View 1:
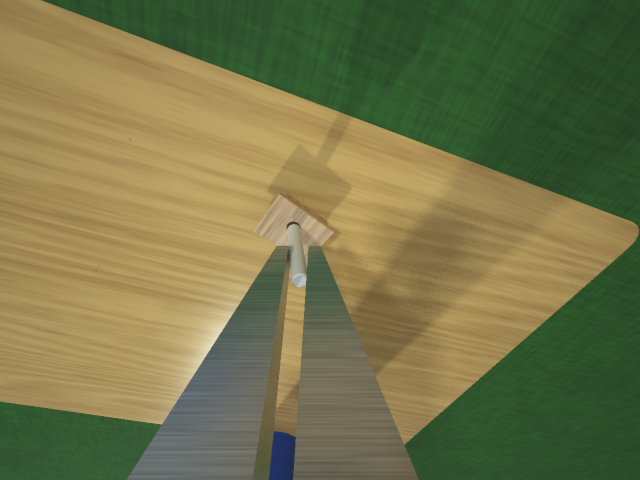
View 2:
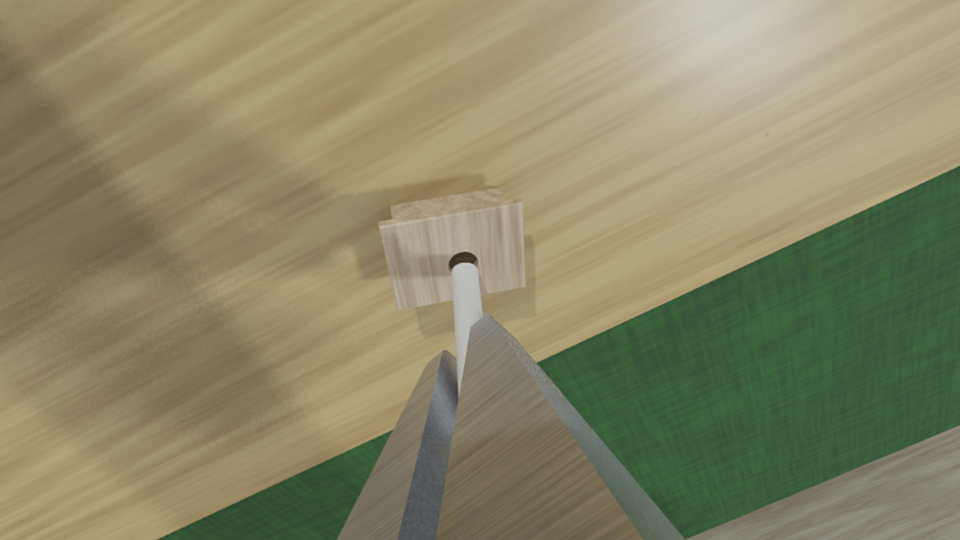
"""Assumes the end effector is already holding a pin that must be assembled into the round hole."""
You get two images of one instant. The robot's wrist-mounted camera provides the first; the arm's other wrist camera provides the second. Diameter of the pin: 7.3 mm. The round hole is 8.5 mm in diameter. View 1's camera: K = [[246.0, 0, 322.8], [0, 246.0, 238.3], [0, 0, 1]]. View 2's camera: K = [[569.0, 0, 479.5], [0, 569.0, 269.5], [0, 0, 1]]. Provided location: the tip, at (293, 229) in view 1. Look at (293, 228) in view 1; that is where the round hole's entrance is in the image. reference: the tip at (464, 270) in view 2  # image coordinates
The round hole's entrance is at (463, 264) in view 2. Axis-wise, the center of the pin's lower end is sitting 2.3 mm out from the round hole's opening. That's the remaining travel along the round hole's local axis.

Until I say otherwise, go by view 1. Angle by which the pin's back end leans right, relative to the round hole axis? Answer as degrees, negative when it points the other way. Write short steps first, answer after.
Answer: Tip at (293, 229)
30 mm back along its center line: (297, 259)
If it were straight, that would be at (287, 259)
The difference has a component of 9.8 px right
At about 2.14 px/mm, that's 9.8 / 2.14 = 4.6 mm
Its back end leans asin(4.6 / 30) = 9° that way, so its tip points left
Answer: 9
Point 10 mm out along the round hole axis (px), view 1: (291, 236)
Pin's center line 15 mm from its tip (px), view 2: (467, 309)
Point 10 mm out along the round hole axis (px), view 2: (469, 285)
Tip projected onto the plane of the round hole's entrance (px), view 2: (463, 266)
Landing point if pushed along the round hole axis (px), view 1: (294, 227)
